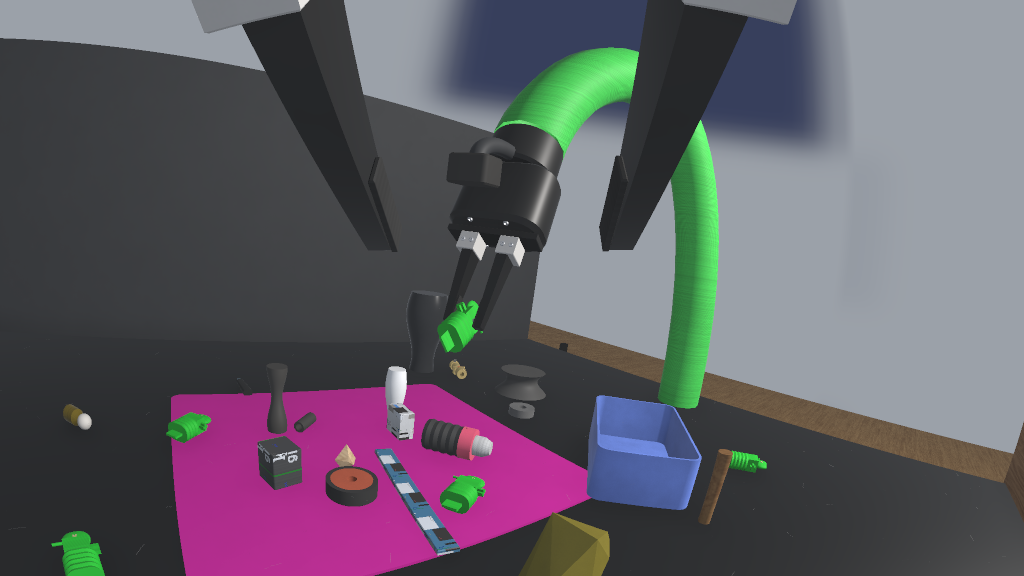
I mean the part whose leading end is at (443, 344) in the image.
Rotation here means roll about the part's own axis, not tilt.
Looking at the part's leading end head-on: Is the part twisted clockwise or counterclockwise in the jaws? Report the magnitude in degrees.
Counterclockwise, 19.7°
